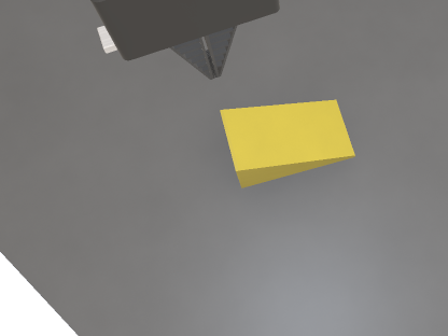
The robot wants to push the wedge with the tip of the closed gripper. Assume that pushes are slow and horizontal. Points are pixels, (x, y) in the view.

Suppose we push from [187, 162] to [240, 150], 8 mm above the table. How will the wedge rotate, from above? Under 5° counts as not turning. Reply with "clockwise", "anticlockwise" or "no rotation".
no rotation
